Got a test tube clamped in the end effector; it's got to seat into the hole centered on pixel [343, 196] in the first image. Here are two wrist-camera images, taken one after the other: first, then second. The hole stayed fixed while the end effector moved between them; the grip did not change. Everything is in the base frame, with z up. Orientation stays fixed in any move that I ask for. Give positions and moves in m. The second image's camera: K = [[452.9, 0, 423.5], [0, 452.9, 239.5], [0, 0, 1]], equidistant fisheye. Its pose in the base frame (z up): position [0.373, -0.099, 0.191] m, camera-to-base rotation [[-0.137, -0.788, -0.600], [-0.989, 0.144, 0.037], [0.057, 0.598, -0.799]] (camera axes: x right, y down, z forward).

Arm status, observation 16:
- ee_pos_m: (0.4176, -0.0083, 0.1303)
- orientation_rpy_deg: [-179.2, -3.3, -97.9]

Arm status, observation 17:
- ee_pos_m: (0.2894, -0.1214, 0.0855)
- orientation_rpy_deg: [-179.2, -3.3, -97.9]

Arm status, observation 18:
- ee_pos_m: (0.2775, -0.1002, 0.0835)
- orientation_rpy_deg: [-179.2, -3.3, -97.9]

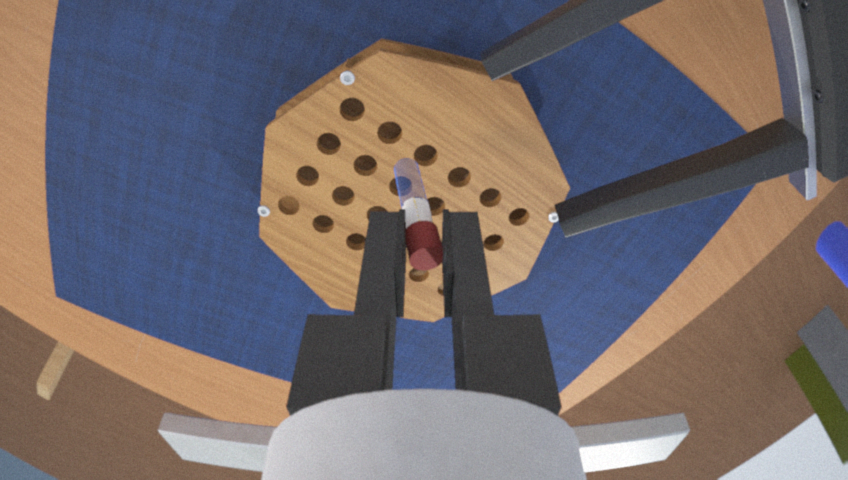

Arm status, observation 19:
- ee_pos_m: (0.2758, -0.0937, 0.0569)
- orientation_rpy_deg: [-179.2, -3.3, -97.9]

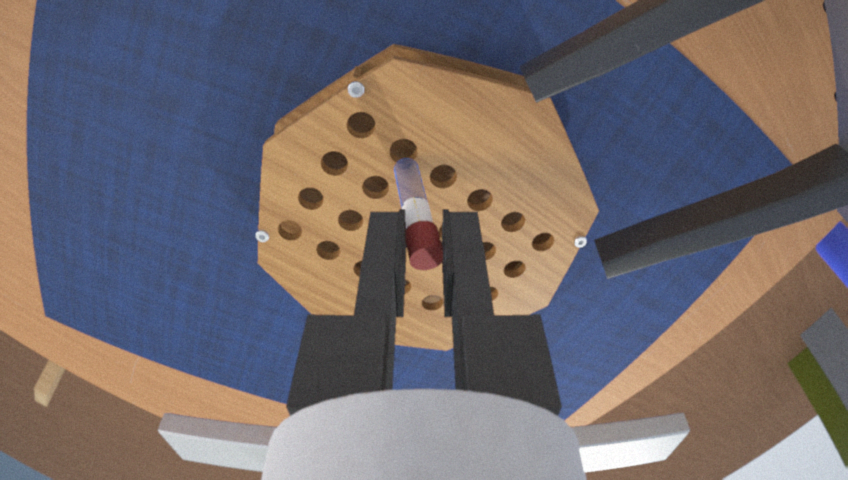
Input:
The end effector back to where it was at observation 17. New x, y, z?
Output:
(0.2894, -0.1214, 0.0855)
